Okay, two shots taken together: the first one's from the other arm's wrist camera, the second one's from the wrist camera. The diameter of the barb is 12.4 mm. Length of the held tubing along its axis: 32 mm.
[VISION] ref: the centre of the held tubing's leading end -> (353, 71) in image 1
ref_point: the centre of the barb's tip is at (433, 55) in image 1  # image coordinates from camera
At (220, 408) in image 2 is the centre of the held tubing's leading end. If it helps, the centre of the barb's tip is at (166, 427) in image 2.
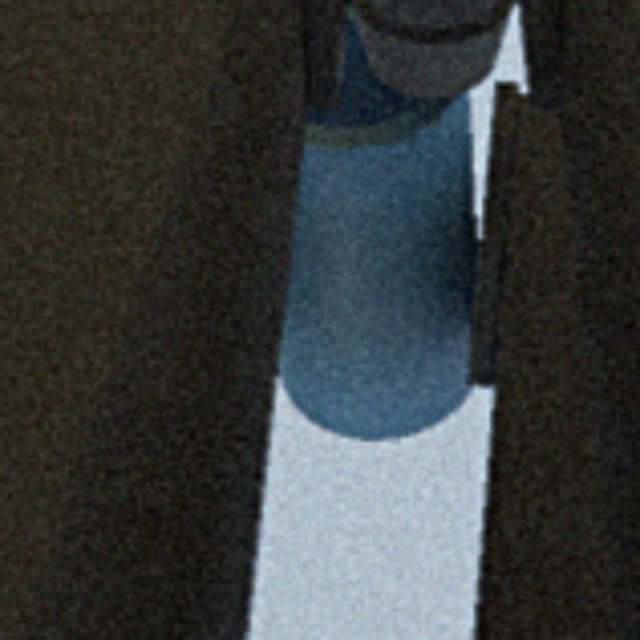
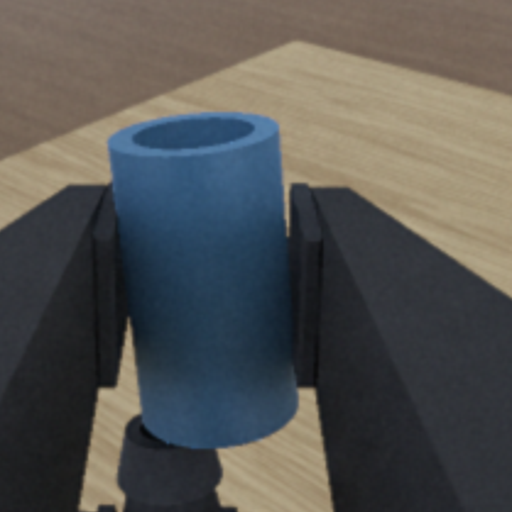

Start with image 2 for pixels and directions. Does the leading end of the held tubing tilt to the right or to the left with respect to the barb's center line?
Right

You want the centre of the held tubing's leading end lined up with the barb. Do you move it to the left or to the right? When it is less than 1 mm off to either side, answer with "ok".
Left

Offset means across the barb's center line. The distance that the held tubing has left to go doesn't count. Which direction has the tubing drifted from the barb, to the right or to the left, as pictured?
It has drifted to the right.
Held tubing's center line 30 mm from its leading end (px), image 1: (379, 338)
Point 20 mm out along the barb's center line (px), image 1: (433, 243)
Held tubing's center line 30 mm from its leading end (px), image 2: (195, 153)
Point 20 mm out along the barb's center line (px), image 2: (156, 263)
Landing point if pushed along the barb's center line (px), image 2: (221, 425)
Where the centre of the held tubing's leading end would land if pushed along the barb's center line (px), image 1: (352, 50)

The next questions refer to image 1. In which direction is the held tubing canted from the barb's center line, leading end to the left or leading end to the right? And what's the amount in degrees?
Left, 3°

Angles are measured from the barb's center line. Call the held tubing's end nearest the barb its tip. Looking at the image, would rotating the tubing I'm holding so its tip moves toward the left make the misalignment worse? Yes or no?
Yes

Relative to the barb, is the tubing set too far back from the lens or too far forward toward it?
Too far back from the lens, 0.8 mm.

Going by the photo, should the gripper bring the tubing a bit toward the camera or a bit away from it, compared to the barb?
A bit toward the camera, 0.8 mm.
